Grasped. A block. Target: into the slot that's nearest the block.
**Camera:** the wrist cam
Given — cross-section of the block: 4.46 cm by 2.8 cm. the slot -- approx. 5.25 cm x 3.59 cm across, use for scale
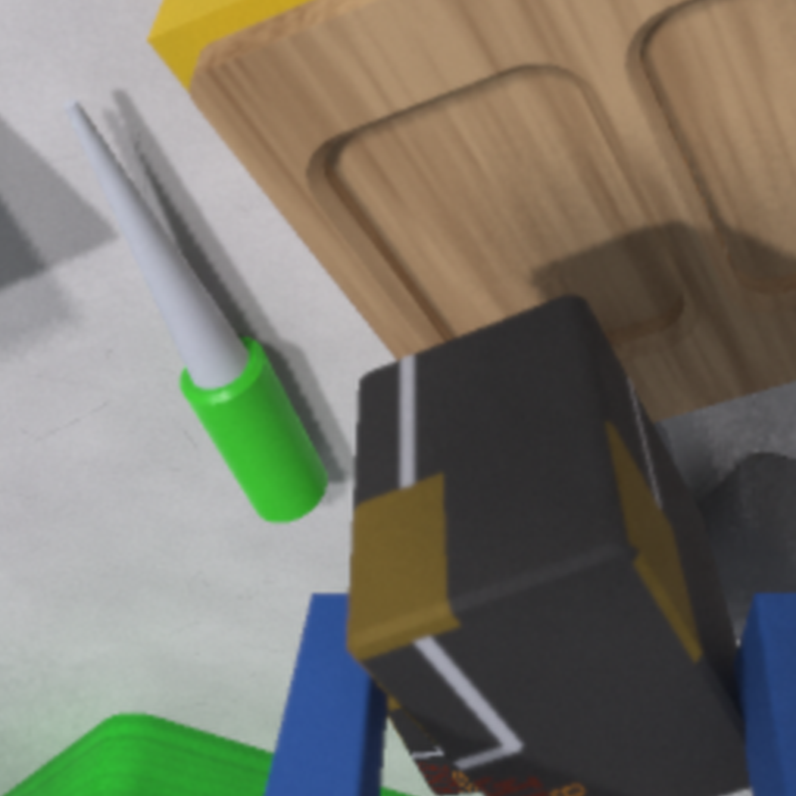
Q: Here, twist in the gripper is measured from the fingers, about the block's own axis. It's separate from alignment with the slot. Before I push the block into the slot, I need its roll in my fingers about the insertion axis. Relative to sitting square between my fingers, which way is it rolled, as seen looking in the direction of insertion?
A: Counterclockwise
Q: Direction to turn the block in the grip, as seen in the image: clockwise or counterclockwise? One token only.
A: clockwise
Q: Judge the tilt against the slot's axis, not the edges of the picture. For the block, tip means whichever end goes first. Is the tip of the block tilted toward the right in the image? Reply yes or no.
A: no
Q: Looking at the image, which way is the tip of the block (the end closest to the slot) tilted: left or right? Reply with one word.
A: left
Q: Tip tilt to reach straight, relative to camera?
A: 6° toward the camera.
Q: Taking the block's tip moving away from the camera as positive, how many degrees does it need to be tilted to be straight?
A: -6°
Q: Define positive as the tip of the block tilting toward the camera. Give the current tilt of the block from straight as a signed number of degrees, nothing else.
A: -6
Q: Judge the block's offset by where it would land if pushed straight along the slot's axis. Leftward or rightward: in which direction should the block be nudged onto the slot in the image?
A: Leftward
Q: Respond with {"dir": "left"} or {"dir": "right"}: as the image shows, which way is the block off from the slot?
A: {"dir": "right"}
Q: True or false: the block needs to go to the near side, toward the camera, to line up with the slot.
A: True
